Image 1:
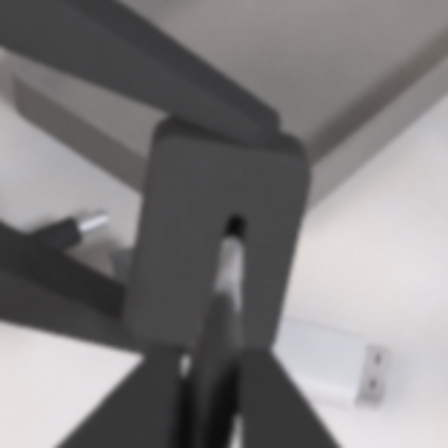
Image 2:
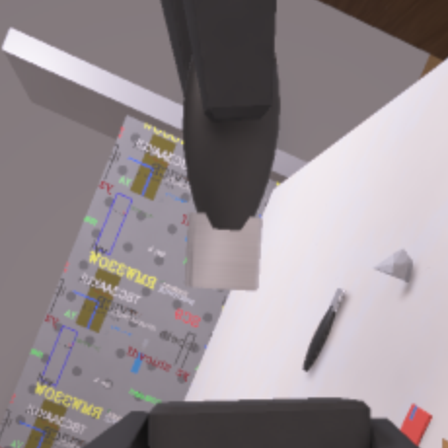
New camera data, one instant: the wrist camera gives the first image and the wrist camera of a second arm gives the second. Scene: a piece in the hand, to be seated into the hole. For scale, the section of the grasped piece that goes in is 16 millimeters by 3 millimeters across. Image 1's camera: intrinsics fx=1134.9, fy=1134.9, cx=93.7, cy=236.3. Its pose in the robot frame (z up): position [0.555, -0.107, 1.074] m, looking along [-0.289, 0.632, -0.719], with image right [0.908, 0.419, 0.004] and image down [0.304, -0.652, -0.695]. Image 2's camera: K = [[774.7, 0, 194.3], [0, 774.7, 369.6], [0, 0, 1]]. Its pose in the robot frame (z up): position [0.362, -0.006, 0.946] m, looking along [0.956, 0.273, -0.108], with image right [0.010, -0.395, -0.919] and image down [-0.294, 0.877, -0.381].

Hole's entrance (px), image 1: (230, 255)
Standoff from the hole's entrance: 24 mm
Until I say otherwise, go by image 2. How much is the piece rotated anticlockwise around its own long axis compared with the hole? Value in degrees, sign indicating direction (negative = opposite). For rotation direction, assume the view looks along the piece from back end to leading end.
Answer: 10
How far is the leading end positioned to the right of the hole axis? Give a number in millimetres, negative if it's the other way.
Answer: -6
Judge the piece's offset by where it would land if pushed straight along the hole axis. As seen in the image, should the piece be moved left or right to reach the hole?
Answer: Right
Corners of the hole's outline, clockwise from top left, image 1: (228, 214), (247, 217), (232, 295), (212, 292)
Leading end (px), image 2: (221, 289)
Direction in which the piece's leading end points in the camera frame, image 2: [-0.06, 1.00, 0.08]
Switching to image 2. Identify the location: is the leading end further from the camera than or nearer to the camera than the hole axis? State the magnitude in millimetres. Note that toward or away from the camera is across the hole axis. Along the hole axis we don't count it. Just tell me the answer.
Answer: Nearer, 2 mm
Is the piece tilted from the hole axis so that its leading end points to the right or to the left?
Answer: Left
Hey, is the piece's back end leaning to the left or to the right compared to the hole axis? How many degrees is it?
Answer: Right, 5 degrees
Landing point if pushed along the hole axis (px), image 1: (228, 227)
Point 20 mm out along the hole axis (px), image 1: (232, 299)
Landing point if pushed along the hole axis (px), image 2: (224, 402)
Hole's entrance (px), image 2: (251, 401)
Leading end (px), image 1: (231, 278)
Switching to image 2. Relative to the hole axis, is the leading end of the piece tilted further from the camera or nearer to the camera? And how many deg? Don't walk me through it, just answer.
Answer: Further, 5 degrees
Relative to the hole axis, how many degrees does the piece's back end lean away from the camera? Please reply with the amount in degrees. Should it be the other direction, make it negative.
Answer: -5
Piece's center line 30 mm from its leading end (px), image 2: (230, 144)
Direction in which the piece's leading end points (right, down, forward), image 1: [0.19, -0.43, 0.88]
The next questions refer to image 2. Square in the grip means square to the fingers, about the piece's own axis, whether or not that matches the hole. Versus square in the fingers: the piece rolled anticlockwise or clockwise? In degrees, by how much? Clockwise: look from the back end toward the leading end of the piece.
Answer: 0 degrees
